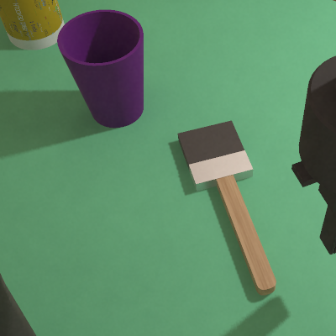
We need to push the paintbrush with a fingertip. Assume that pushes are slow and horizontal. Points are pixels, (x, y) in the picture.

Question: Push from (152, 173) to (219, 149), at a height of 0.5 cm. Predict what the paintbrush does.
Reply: It slides, and turns clockwise by about 20° (seen from above).
